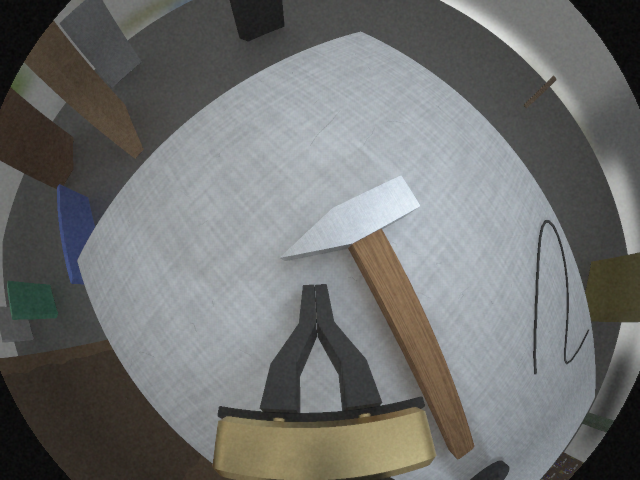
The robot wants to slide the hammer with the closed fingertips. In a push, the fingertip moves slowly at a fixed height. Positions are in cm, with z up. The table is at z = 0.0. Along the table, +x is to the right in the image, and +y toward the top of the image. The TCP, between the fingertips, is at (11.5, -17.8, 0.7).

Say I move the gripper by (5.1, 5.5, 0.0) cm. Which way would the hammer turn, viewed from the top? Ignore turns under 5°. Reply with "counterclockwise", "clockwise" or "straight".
clockwise

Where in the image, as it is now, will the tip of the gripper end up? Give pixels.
(385, 215)

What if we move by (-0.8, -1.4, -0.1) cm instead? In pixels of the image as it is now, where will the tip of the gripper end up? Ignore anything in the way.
(303, 313)
